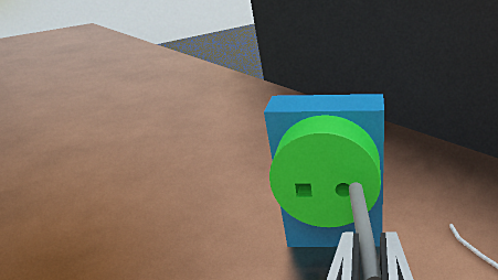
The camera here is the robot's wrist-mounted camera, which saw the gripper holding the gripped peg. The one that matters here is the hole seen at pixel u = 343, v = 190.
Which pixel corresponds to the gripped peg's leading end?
[355, 188]

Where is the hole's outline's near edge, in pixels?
[343, 182]

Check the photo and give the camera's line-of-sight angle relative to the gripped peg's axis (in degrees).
32°

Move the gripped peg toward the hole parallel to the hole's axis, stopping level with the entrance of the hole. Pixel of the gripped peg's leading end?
[355, 183]

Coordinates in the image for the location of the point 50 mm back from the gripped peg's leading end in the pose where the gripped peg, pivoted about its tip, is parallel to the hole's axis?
[352, 268]

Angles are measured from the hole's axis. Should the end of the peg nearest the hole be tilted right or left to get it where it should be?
right

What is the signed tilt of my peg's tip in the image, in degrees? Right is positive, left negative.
-7°

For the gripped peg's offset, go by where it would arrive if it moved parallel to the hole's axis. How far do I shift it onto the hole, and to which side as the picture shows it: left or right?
5 mm to the left

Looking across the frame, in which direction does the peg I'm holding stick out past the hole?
To the right.

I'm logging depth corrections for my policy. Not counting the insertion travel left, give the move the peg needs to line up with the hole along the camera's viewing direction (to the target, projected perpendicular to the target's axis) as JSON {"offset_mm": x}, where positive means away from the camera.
{"offset_mm": 4}

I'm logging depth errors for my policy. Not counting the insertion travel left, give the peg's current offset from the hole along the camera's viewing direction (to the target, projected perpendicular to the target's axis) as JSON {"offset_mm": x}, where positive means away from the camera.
{"offset_mm": -4}
